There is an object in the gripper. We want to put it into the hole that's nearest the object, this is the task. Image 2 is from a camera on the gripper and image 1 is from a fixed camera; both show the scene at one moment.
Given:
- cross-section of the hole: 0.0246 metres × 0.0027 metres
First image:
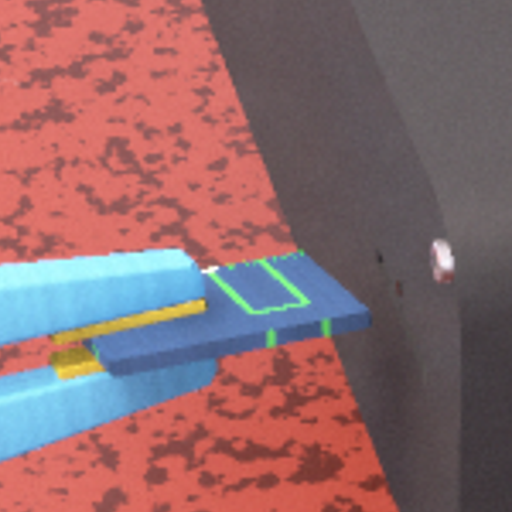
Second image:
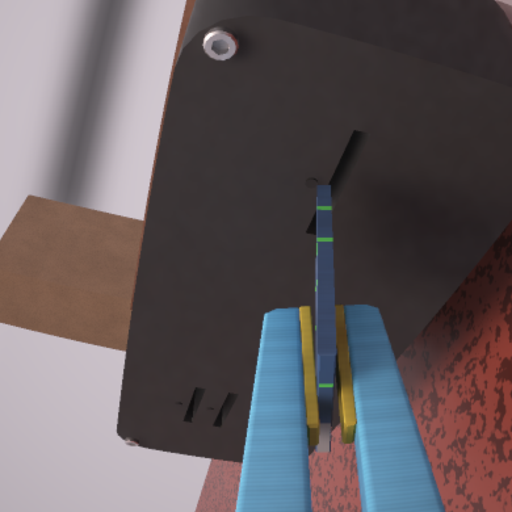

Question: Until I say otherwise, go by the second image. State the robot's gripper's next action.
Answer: Tilt the object's rear end 7 deg away from the viewer, pivoting on its leading end. Turn it 18 deg clockwise, as seen from its rear end. Move the object 2.5 mm to the right and 6.3 mm toward the viewer. Then push it straight in.
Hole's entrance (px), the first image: (401, 314)
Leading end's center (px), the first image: (337, 288)
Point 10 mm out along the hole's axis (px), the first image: (320, 327)
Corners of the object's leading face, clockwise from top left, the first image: (303, 250), (371, 310), (372, 327), (304, 266)
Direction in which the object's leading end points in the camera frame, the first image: [0.91, -0.19, 0.36]
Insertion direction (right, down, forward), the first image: [0.96, -0.16, 0.24]
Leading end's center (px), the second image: (322, 242)
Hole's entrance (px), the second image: (335, 187)
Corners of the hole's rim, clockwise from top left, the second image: (354, 129), (370, 133), (320, 235), (305, 233)
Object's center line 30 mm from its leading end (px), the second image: (324, 397)
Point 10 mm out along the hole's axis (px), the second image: (338, 233)
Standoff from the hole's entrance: 6.3 mm
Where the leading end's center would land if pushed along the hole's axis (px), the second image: (321, 214)
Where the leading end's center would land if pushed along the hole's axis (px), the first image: (387, 280)

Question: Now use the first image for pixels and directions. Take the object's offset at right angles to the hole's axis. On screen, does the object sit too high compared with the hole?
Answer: Yes

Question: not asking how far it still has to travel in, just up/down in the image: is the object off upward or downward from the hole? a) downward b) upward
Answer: b
